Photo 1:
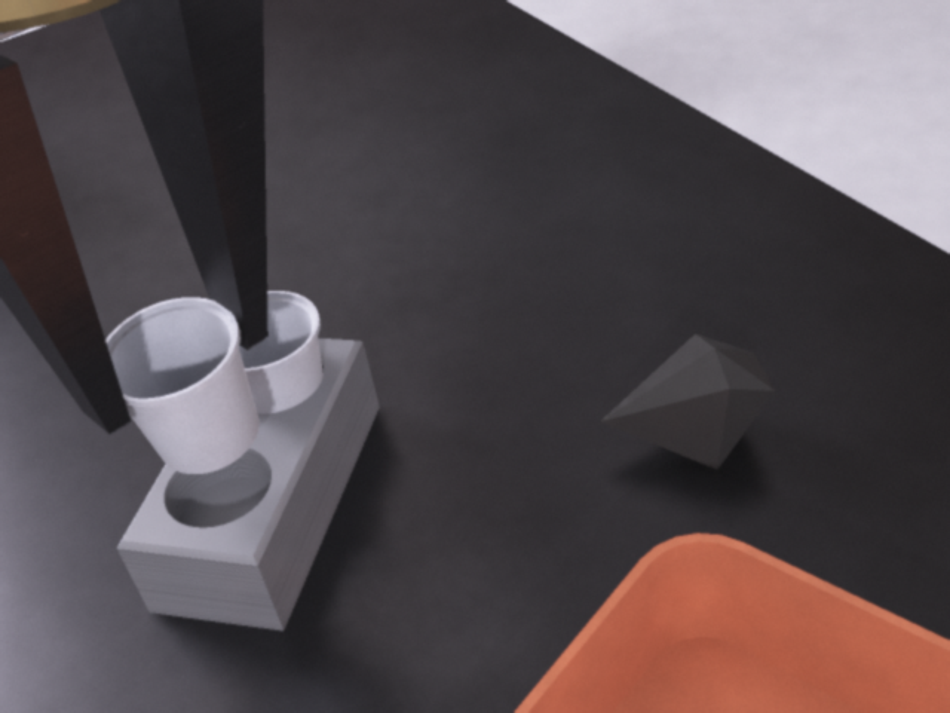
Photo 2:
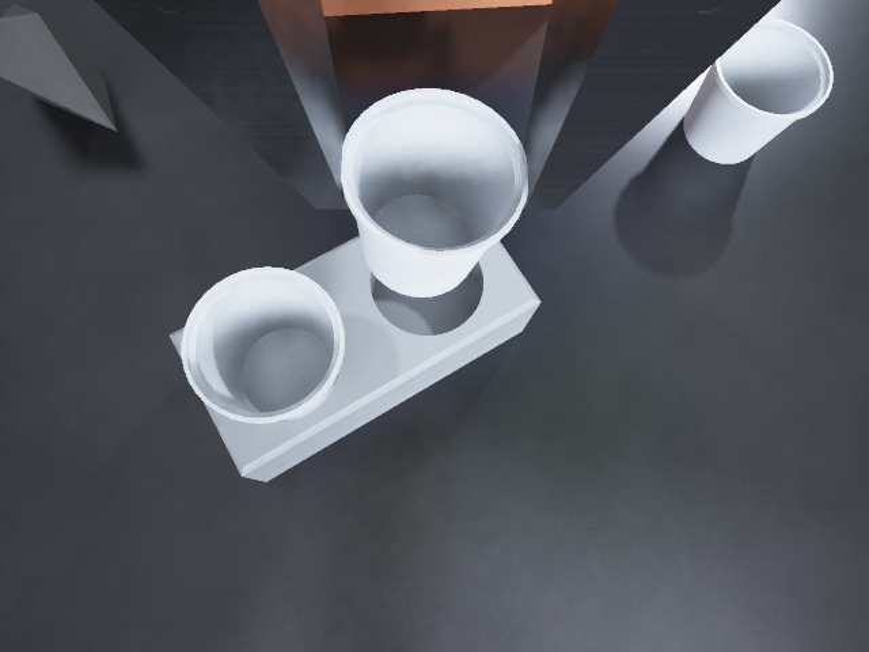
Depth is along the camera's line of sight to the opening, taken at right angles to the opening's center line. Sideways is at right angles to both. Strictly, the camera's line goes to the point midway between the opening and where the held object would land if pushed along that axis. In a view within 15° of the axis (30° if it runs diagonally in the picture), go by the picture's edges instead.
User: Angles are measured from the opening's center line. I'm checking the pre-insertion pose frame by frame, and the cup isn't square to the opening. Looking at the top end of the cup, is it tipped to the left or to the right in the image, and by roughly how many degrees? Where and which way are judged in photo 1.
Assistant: To the left, about 3°
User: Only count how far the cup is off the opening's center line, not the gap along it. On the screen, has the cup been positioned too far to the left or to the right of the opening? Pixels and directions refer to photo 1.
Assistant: It has been positioned too far to the right.
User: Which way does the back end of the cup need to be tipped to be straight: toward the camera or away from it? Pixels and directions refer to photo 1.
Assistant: The back end needs to be tipped away from the camera.
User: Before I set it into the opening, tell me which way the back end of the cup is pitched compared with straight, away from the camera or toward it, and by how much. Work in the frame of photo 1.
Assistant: Toward the camera by 3°
